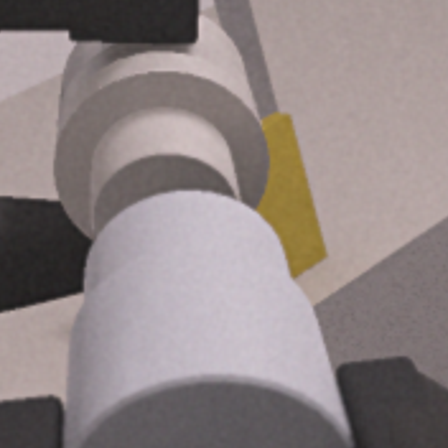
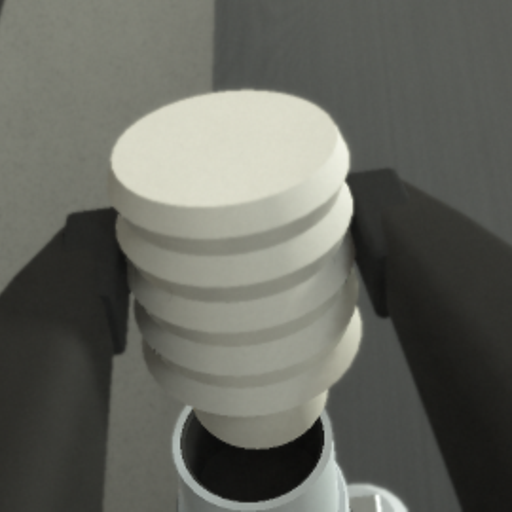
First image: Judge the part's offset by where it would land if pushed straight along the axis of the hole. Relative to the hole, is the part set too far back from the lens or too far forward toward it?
Too far forward toward the lens, 2.3 mm.
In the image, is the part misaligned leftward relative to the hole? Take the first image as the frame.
Yes
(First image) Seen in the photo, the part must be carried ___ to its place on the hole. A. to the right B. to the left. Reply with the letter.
A
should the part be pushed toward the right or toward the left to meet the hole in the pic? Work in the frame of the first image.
toward the right
